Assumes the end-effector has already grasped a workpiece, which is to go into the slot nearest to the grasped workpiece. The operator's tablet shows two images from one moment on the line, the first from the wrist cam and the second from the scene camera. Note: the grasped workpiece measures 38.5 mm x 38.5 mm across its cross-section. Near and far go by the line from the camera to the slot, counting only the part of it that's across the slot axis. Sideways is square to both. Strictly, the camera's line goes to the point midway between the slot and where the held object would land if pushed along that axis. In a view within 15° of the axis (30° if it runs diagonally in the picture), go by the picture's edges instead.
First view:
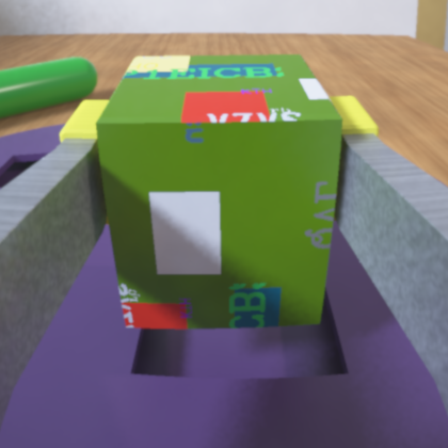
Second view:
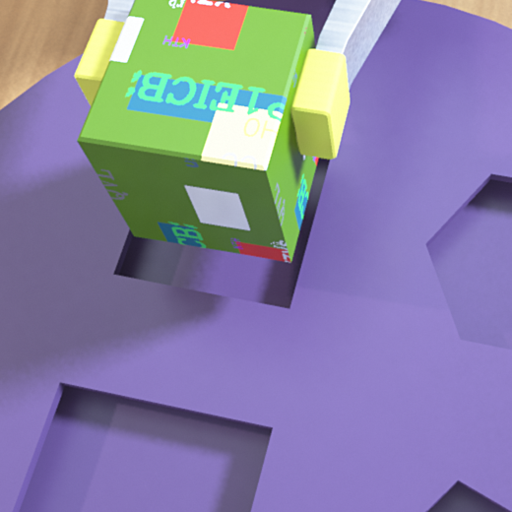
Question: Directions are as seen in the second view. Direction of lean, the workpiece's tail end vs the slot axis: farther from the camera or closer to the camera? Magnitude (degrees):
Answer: 2° farther
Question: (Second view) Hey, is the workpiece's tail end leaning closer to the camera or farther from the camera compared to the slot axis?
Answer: Farther
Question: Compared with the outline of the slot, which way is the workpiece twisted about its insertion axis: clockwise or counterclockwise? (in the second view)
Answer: It's twisted counterclockwise.
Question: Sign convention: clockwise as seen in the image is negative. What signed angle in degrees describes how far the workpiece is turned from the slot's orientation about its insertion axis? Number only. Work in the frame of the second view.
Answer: 2
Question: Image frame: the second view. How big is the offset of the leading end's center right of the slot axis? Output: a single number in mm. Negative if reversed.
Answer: 5
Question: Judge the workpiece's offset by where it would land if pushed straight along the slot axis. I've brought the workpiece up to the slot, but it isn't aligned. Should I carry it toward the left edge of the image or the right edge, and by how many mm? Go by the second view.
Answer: The left edge, 5 mm
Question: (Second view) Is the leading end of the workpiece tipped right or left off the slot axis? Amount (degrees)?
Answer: 3° left
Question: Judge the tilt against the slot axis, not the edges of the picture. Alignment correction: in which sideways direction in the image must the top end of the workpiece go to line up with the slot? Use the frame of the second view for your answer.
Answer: Left
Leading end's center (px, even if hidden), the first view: [221, 271]
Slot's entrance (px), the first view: [238, 310]
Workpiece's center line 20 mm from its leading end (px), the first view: [220, 197]
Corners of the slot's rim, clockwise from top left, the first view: [157, 256], [317, 257], [348, 373], [130, 373]
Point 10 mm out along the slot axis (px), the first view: [239, 279]
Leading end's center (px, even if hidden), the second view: [234, 180]
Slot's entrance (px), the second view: [226, 207]
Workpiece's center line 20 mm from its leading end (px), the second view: [219, 138]
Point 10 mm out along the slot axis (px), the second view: [218, 191]
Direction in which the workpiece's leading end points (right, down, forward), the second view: [0.01, 0.49, 0.87]
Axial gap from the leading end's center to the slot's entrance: 14 mm
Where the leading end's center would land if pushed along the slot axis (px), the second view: [244, 202]
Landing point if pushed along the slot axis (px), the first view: [221, 315]
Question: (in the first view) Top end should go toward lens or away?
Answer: away
